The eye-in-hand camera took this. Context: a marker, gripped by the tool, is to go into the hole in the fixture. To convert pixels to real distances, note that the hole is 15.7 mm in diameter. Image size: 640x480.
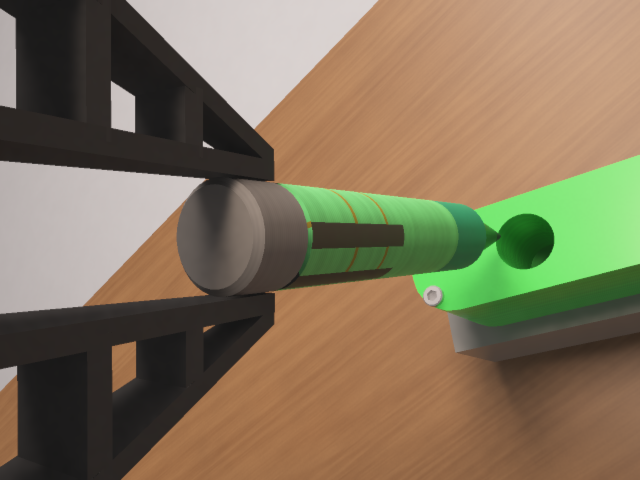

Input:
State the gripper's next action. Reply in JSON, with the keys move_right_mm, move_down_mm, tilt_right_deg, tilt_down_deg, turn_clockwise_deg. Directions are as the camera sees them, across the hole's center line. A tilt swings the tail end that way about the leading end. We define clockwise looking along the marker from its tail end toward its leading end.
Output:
{"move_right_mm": 5.1, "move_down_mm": 0.5, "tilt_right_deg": 3, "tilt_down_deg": -14, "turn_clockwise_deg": 0}
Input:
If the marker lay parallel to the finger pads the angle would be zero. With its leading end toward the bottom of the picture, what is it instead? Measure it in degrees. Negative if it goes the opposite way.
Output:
0
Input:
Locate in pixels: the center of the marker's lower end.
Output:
(498, 236)
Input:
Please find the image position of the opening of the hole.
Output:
(524, 241)
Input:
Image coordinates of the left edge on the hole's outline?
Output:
(496, 245)
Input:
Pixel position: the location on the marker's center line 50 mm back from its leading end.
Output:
(416, 236)
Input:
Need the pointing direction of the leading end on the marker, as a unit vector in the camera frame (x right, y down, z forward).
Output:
[0.57, -0.01, 0.82]
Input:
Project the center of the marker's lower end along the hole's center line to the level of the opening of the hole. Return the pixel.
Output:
(505, 242)
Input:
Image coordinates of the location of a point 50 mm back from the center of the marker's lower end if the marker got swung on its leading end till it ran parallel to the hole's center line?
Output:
(420, 177)
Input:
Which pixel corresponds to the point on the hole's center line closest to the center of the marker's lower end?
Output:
(517, 235)
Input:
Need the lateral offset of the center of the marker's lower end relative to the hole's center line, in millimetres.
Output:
5.1 mm
